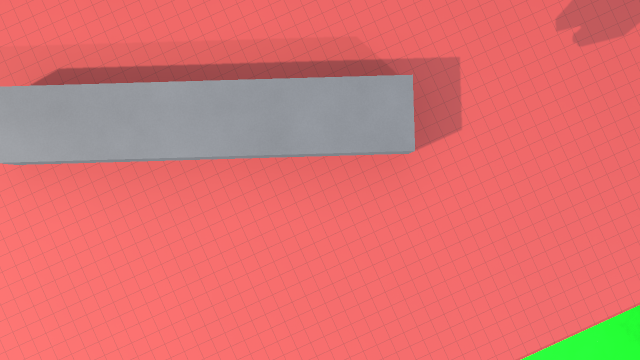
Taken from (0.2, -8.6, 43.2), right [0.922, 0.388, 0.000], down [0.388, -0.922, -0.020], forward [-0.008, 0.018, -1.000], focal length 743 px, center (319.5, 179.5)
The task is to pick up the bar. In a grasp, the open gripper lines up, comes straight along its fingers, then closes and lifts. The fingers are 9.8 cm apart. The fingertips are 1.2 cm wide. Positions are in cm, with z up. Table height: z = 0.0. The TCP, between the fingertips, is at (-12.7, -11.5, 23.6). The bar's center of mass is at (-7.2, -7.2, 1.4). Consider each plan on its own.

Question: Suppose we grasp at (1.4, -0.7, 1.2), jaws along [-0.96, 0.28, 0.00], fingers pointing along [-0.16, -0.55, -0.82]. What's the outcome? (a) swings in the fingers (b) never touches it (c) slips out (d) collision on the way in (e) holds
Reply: c

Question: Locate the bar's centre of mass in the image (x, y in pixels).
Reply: (208, 121)

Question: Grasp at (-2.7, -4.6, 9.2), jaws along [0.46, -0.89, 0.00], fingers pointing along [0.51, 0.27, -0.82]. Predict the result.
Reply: The fingers miss it, and close on air.

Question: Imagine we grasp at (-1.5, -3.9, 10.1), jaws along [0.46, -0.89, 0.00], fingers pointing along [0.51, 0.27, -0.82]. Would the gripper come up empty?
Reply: Yes

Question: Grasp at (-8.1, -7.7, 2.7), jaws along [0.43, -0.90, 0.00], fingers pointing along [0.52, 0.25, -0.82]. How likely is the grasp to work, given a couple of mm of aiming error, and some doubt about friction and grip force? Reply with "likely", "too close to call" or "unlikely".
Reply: too close to call

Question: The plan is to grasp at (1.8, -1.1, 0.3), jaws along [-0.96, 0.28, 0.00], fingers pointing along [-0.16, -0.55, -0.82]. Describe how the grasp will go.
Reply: A finger hits the table on the way in.
